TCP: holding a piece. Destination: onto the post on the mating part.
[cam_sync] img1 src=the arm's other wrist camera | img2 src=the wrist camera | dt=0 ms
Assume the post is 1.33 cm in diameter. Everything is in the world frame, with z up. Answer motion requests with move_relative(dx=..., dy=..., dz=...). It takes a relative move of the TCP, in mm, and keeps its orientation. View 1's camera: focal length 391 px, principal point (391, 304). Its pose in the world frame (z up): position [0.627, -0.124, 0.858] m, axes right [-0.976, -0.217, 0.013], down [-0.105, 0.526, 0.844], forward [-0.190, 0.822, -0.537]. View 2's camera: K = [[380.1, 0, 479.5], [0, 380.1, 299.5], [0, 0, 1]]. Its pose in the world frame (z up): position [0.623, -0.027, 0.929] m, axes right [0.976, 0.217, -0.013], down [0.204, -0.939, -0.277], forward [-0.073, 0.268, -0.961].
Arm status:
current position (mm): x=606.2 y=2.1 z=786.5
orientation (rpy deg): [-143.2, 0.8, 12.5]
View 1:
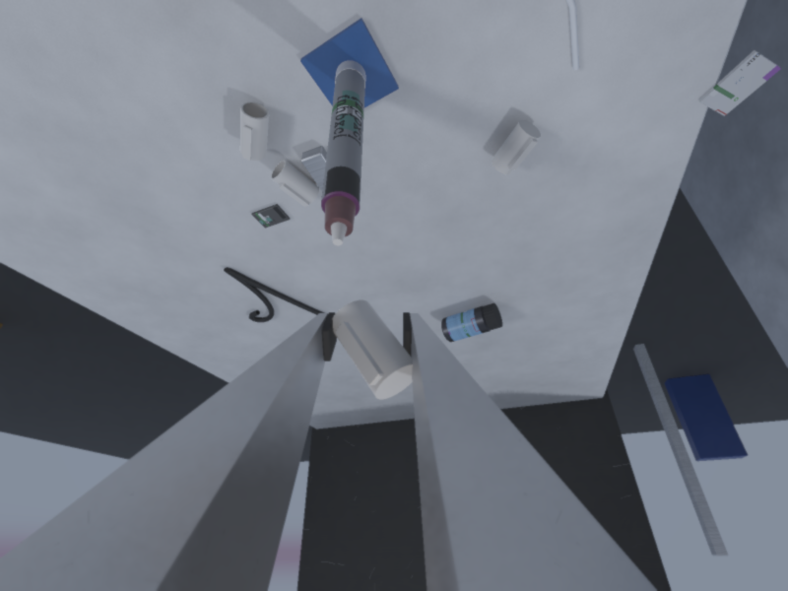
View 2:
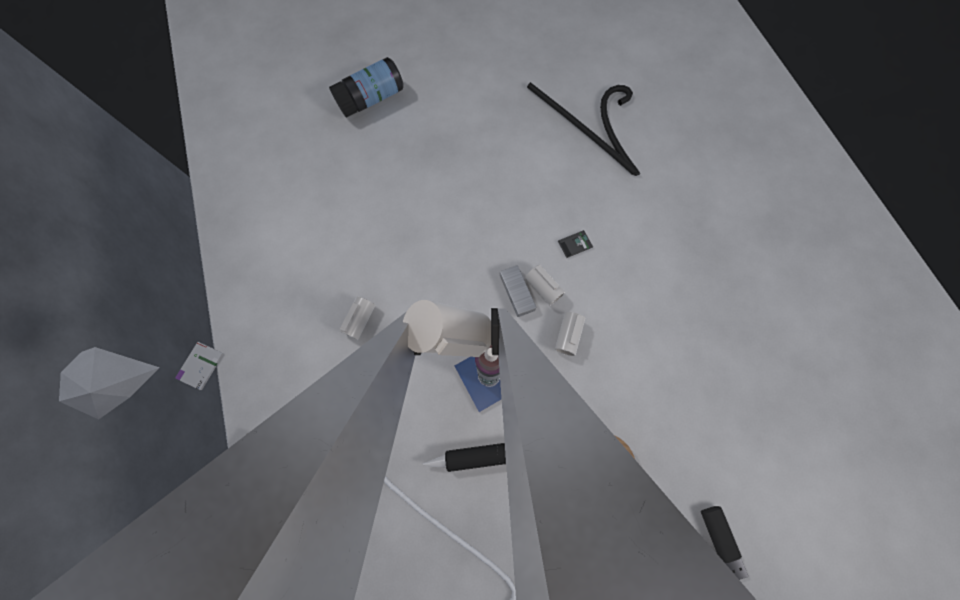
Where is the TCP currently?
x=606.2 y=2.1 z=786.5
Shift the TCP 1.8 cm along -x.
move_relative(dx=-18.0, dy=0.0, dz=0.0)
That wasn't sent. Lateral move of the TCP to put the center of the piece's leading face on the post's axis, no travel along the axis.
move_relative(dx=7.0, dy=-0.8, dz=0.0)
